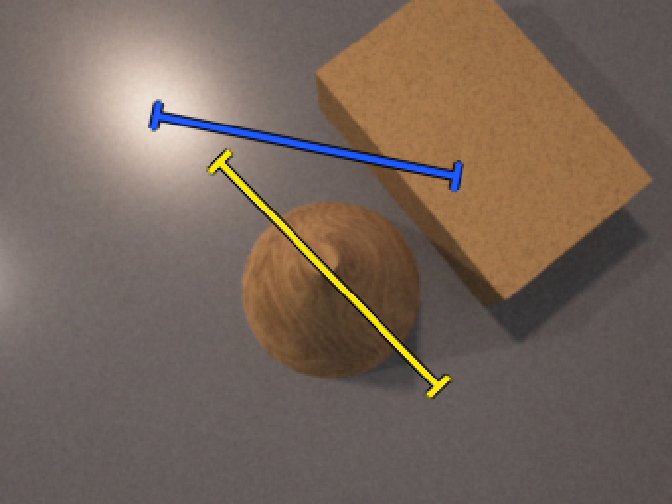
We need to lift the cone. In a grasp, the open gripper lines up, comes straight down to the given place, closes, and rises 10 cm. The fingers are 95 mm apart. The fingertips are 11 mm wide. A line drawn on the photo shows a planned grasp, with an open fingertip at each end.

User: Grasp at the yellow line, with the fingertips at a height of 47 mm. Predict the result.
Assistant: It's held firmly, and lifts cleanly.
